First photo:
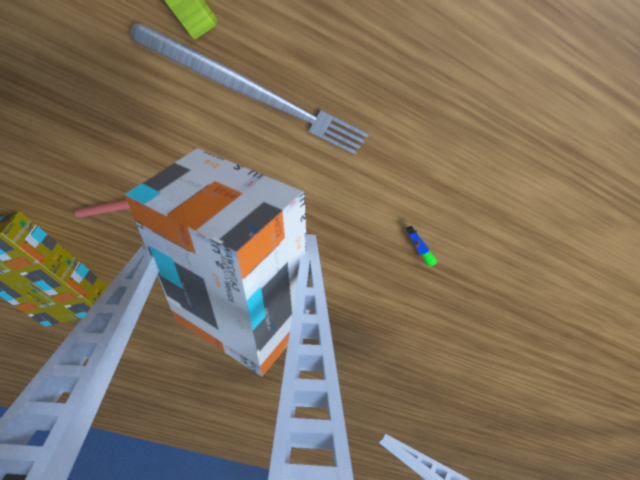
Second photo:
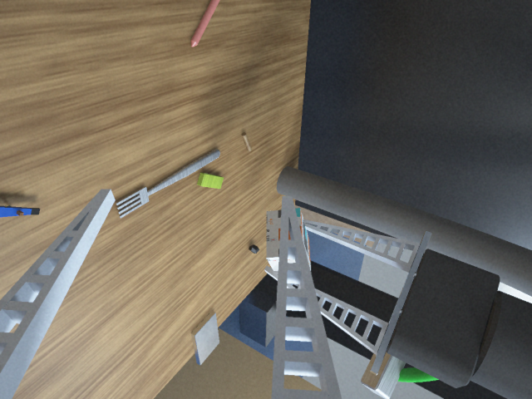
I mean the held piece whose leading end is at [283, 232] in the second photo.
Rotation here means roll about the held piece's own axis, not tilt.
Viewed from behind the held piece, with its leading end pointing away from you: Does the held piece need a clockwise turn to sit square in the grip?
no
